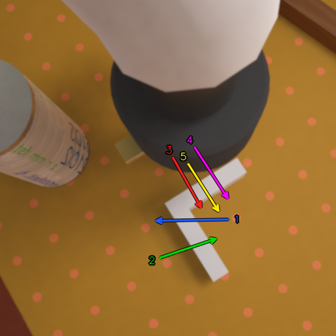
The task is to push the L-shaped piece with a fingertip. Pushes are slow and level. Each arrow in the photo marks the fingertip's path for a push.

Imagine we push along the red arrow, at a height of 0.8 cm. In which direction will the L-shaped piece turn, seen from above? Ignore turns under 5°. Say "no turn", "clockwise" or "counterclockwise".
no turn
